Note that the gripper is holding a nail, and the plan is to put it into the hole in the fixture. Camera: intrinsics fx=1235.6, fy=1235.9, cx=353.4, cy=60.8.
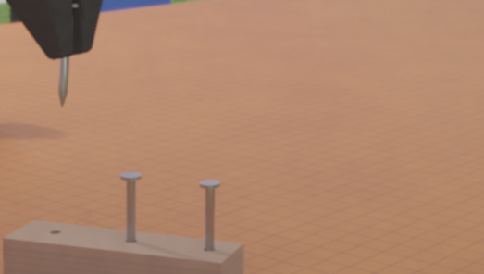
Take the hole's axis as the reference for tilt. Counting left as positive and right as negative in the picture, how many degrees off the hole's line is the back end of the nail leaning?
-4°
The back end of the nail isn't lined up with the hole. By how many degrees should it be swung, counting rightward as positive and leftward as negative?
-4°
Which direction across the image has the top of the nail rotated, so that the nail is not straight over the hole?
Right
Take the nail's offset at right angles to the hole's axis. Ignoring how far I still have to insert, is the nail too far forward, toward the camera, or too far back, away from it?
It's too far forward.
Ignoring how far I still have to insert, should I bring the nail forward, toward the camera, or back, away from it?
I should bring it back.
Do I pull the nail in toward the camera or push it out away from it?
Push it out away from the camera, 5.5 mm.
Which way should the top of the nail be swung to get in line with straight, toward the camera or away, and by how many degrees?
Toward the camera, 7°
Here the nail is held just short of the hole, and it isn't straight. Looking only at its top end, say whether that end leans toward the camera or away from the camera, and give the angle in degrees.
Away from the camera, 7°
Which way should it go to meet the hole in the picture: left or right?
Left
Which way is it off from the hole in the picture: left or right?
Right
